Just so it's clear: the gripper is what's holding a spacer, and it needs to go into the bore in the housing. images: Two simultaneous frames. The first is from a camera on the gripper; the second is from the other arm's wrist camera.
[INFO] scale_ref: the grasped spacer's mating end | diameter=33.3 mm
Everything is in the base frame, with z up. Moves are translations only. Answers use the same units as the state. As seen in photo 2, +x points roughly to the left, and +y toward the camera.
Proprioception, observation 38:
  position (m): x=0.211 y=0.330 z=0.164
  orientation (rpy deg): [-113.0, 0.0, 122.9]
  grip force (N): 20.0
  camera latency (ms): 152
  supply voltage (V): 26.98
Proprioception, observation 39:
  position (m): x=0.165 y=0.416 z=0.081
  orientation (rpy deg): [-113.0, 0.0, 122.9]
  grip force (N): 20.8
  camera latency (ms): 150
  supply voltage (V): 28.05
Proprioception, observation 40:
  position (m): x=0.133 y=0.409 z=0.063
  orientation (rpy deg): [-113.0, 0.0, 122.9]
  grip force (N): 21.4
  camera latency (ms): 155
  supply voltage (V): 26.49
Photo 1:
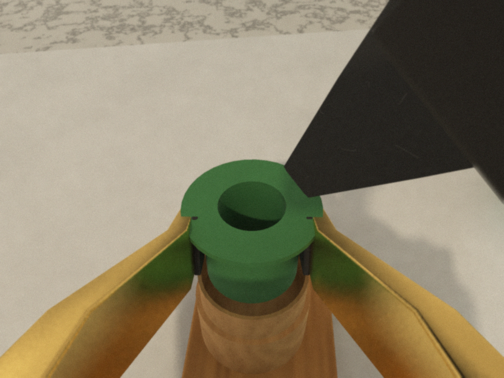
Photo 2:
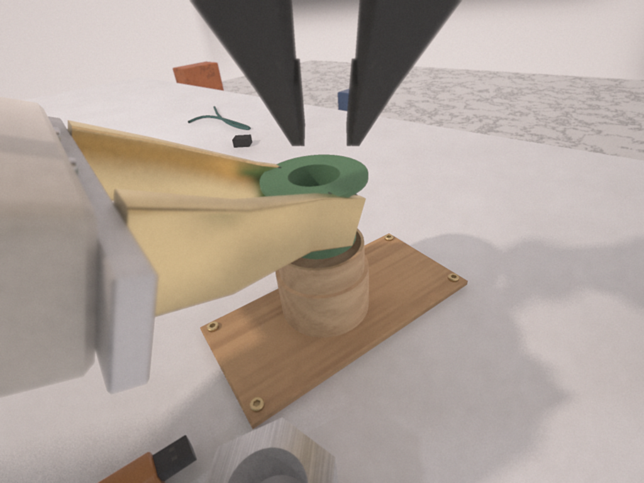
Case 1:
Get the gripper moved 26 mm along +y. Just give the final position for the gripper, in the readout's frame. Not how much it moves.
x=0.133 y=0.435 z=0.063
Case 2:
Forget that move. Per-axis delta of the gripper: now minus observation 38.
x=-0.078 y=0.079 z=-0.101
